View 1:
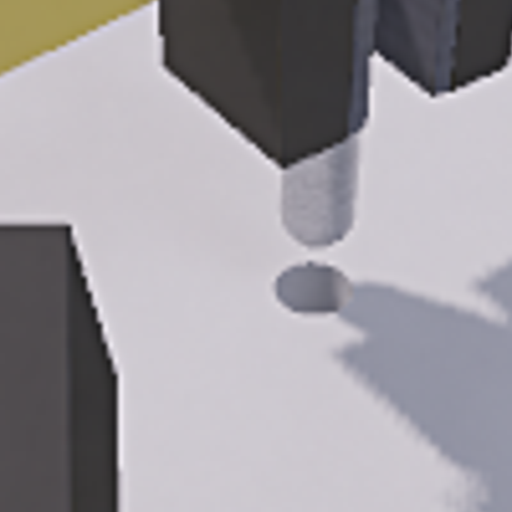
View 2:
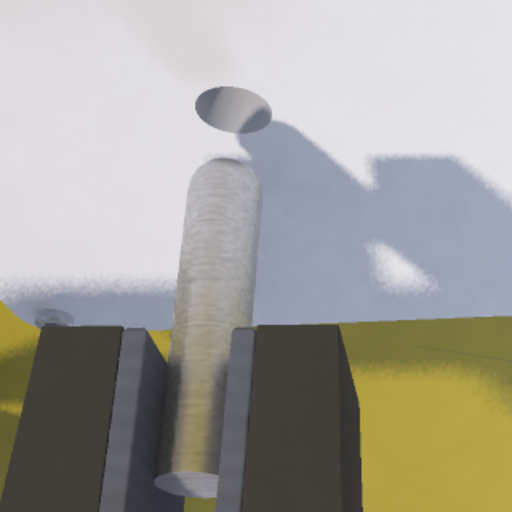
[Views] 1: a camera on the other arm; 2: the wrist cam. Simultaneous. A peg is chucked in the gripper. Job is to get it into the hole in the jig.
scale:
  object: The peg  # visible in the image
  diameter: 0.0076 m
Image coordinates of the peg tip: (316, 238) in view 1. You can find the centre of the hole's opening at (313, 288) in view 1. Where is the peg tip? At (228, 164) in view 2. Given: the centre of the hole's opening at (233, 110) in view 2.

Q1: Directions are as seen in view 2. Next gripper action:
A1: It's lined up and straight, so push it straight in.
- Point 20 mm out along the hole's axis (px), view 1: (322, 136)
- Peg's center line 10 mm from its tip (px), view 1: (320, 161)
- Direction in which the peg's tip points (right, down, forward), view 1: [-0.06, 0.71, 0.70]
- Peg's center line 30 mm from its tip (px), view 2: (201, 434)
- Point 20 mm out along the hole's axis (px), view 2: (217, 276)
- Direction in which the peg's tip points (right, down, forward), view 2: [0.00, -0.92, 0.39]
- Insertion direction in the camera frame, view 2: [0.00, -0.92, 0.39]
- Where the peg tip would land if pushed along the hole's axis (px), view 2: (233, 110)
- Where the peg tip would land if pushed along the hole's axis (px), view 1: (313, 288)
